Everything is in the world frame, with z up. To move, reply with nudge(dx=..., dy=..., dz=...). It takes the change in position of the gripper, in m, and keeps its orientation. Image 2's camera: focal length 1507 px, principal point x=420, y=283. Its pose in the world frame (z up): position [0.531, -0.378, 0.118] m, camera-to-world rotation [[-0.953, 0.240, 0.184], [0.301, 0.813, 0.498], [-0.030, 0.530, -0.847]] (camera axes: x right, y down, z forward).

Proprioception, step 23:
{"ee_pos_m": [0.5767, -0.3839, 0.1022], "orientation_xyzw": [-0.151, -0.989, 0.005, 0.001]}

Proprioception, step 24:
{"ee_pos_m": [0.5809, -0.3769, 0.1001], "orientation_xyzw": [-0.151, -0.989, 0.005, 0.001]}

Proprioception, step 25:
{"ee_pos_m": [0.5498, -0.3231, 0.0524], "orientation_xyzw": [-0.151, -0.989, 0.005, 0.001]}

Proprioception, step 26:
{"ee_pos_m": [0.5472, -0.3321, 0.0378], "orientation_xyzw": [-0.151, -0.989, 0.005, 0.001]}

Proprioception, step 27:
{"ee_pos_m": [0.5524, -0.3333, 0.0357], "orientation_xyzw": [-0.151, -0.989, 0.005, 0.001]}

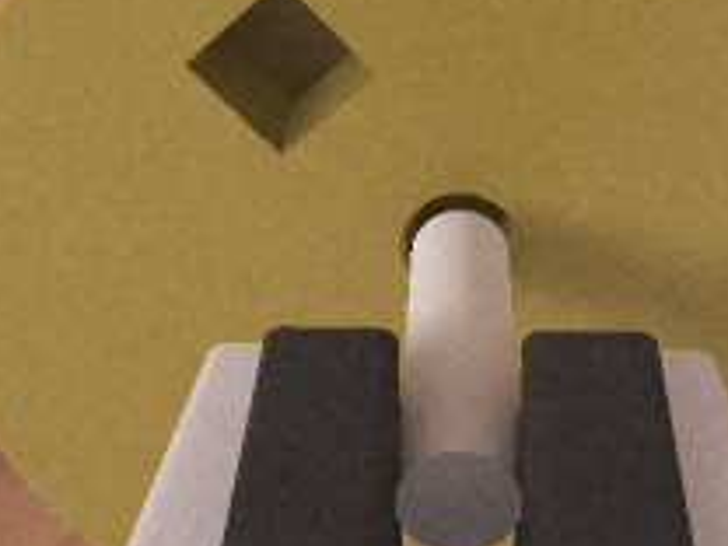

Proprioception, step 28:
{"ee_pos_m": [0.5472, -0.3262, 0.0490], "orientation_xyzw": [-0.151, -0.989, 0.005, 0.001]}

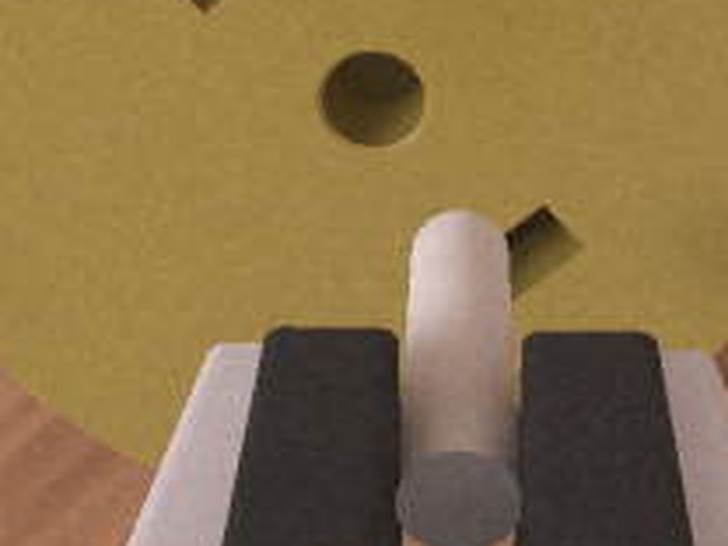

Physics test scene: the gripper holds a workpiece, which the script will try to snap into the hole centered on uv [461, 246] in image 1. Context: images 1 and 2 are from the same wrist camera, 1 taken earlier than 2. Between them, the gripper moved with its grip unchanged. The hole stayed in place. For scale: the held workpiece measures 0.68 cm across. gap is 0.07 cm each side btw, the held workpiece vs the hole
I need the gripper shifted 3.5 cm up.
nudge(dx=0.0000, dy=0.0000, dz=0.0350)
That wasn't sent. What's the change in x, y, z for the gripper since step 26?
[0.0000, 0.0059, 0.0112]
